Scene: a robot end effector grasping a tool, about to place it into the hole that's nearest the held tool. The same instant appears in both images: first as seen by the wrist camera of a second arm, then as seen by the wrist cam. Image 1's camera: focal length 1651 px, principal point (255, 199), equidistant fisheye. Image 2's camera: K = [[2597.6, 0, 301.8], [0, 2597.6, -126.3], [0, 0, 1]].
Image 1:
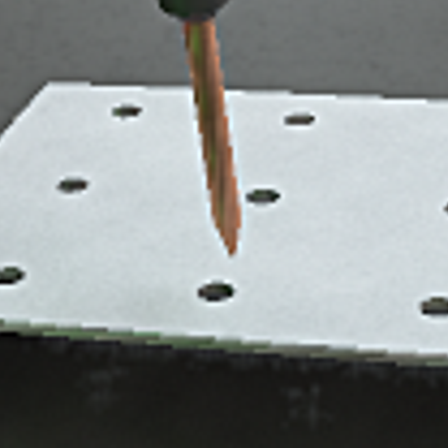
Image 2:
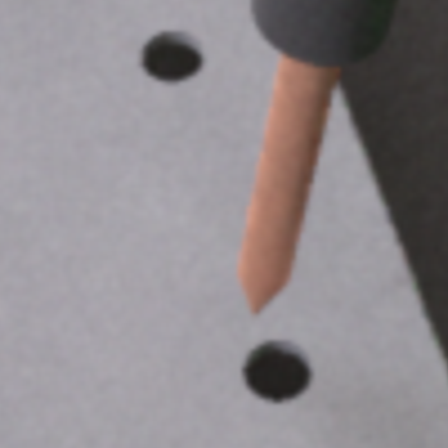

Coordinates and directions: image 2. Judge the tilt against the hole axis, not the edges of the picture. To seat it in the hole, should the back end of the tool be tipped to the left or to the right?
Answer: left

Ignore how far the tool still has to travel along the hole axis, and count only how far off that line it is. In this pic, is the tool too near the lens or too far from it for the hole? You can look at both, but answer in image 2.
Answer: Too far

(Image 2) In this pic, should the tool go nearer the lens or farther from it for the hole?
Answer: Nearer

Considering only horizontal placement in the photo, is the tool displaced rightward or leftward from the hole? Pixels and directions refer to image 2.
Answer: It's displaced leftward.
